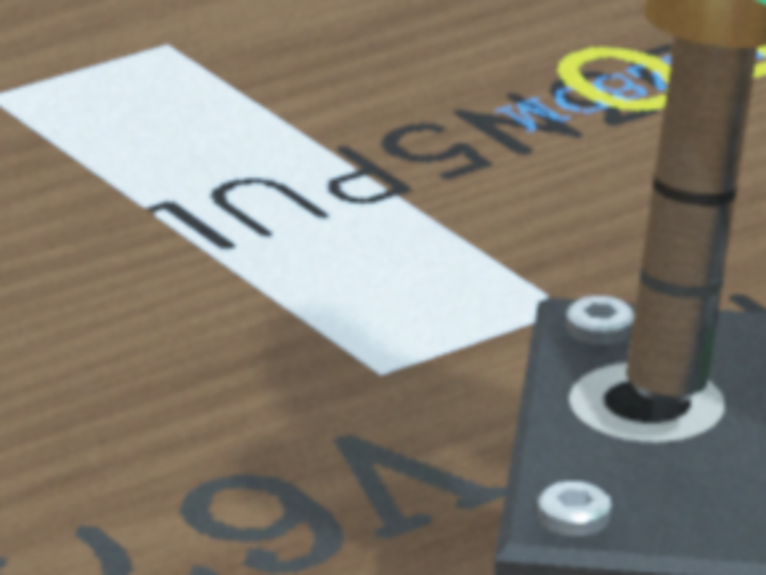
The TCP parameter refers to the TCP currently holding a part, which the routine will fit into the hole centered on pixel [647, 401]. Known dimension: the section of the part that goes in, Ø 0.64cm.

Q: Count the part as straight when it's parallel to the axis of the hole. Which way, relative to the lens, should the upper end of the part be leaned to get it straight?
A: Toward the lens
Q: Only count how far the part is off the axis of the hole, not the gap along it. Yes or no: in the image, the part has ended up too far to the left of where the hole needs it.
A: No
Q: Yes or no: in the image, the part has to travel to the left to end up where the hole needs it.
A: Yes
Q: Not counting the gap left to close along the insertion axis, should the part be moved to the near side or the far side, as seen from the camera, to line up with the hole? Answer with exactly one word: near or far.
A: far
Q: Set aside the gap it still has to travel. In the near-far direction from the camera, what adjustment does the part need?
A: Move it farther from the camera.
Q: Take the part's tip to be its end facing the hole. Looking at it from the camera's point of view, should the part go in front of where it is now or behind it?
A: behind
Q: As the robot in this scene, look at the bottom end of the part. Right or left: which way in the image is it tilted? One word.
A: left
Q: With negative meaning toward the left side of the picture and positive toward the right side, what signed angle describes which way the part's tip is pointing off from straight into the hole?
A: -4.4°
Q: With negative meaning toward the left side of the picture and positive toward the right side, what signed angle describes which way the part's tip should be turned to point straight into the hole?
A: +4.4°
